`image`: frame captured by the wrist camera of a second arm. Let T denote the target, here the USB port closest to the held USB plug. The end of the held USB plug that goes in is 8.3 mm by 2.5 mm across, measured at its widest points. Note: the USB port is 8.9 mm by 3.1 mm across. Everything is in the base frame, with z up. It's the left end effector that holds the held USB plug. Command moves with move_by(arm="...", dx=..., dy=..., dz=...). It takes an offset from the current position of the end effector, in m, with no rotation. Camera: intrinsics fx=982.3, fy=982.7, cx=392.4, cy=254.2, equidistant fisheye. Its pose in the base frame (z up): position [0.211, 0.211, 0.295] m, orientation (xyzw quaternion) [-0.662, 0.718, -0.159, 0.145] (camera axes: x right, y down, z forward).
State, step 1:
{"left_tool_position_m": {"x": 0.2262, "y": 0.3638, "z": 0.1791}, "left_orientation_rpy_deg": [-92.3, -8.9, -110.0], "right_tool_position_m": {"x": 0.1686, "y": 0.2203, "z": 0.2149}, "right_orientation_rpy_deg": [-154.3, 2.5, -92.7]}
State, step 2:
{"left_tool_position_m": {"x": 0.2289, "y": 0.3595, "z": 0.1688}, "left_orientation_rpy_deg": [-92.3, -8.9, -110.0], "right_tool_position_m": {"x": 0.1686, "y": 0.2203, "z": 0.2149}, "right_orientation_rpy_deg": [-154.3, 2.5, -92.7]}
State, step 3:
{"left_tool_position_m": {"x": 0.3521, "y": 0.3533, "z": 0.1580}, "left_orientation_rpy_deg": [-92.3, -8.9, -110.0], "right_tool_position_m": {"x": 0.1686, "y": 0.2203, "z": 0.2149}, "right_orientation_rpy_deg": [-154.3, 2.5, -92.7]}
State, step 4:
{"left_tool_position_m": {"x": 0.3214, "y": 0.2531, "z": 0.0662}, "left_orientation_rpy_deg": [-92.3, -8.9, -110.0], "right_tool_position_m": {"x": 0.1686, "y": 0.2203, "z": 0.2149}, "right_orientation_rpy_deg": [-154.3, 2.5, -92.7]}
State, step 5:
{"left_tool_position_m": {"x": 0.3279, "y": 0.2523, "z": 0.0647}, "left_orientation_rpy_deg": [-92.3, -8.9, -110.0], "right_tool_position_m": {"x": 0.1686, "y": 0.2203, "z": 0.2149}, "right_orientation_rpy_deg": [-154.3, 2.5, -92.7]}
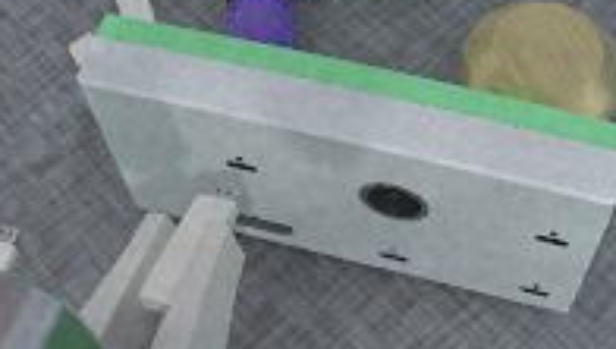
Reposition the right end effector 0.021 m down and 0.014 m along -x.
move_by(arm="right", dx=-0.0140, dy=0.0000, dz=-0.0210)
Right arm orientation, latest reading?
[-154.3, 2.5, -92.7]
